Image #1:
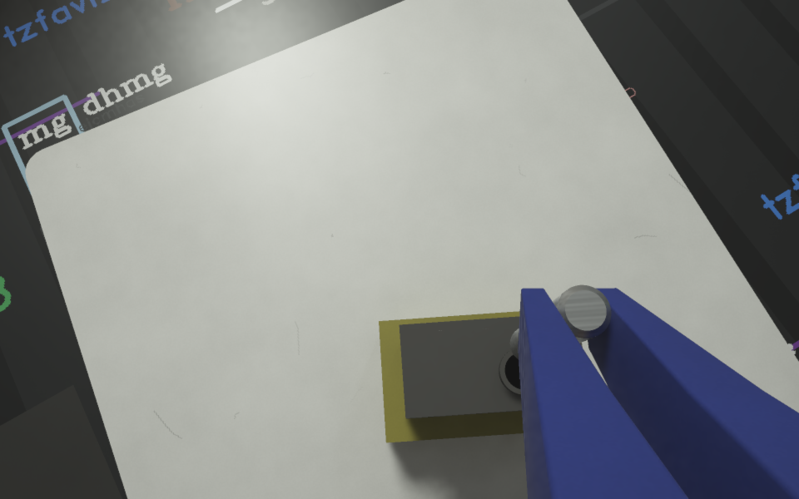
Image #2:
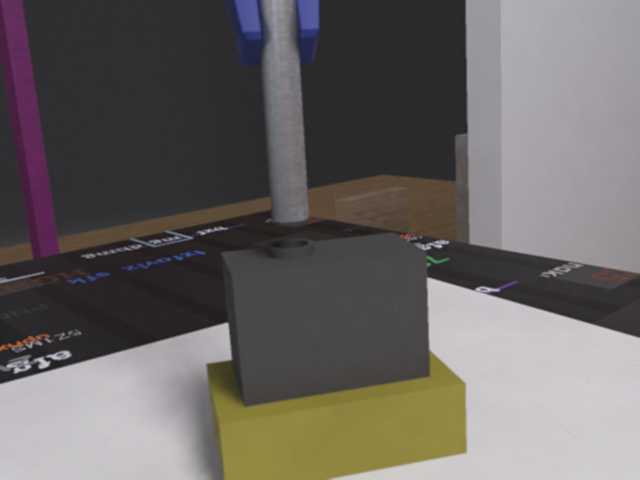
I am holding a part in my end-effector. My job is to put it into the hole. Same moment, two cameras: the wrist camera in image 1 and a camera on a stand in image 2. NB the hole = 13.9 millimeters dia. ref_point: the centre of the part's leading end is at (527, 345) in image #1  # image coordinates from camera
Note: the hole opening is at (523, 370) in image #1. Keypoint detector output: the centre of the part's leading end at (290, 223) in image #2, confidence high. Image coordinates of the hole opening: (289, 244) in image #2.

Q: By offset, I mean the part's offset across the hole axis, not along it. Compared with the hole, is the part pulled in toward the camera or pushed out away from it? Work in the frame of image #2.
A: Pulled in
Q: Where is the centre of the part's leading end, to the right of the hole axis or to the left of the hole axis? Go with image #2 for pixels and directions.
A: Right
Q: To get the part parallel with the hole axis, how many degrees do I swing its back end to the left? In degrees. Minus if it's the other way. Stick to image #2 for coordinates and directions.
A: +1
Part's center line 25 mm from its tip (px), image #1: (540, 336)
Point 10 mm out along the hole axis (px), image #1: (528, 368)
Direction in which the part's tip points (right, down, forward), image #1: [0.04, 0.25, 0.97]
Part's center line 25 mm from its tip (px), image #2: (286, 152)
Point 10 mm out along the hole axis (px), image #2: (287, 217)
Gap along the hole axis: 9.5 mm
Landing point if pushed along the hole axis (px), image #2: (292, 249)
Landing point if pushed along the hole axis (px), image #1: (522, 348)
